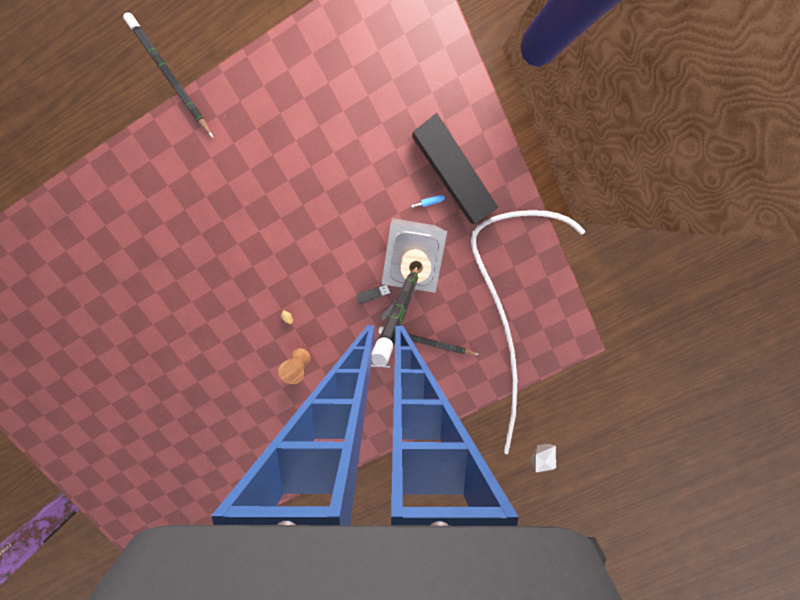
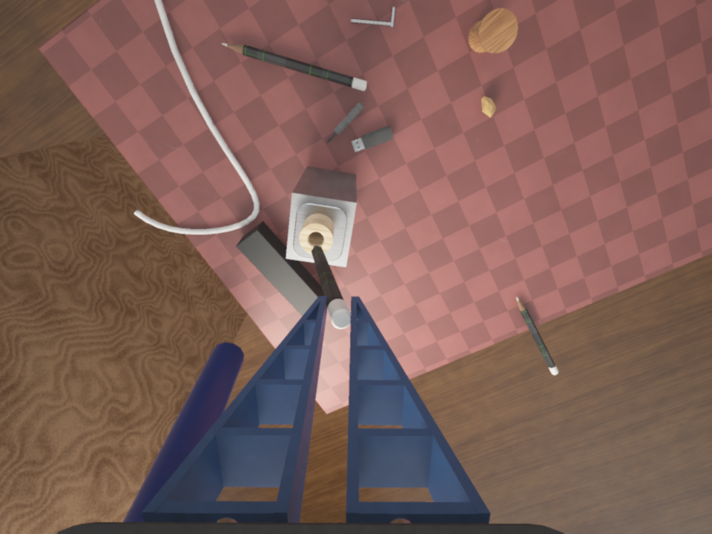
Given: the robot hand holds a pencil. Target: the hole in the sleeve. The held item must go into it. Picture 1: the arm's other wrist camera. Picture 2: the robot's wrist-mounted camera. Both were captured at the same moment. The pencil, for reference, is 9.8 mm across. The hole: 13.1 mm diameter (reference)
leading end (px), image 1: [416, 268]
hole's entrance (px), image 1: [416, 268]
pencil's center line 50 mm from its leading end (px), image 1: [408, 288]
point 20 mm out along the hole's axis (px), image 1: [417, 272]
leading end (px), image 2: [315, 245]
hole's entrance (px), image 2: [316, 239]
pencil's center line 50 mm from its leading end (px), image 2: [321, 261]
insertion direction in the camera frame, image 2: [0.00, -0.43, 0.90]
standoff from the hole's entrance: 9 mm
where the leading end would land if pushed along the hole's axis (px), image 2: [316, 241]
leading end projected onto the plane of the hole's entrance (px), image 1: [416, 266]

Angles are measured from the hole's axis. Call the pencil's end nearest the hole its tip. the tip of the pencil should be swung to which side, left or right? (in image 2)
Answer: right

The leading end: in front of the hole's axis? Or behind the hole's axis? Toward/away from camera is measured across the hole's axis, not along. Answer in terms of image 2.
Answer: behind

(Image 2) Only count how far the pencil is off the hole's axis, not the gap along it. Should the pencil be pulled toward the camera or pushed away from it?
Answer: pulled

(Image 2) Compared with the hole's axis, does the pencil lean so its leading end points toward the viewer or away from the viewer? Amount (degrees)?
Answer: away, 11°

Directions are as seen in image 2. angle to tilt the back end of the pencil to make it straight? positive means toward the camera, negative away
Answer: -11°

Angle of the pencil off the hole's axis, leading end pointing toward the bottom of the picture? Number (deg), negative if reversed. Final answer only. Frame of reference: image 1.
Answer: -9

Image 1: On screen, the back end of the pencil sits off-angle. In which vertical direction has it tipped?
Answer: Down
